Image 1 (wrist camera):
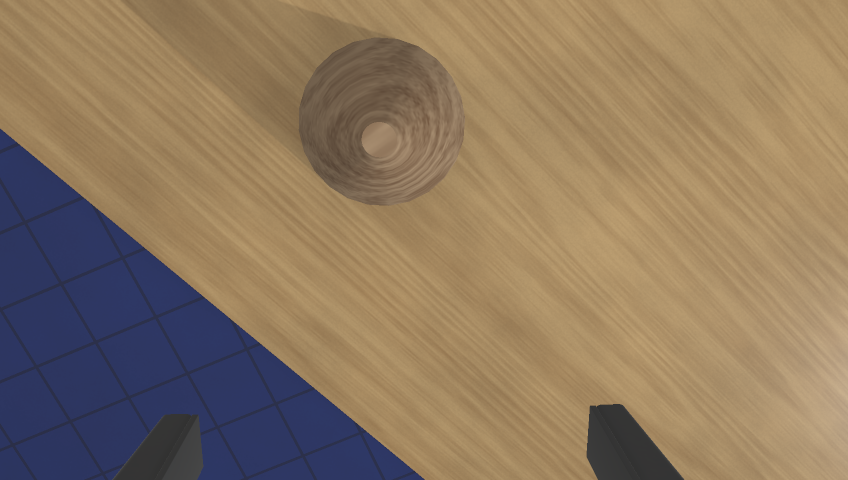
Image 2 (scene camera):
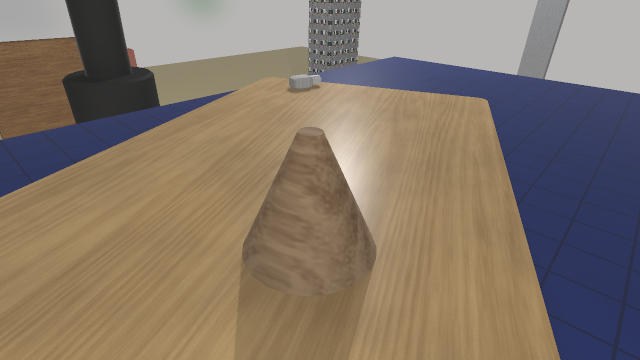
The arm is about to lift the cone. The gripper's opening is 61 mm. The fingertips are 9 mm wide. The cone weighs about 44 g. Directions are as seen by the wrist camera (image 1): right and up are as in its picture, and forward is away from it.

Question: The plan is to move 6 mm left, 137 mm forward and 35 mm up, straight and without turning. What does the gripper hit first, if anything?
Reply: Nothing

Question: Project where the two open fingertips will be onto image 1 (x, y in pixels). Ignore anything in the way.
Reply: (310, 229) and (478, 227)
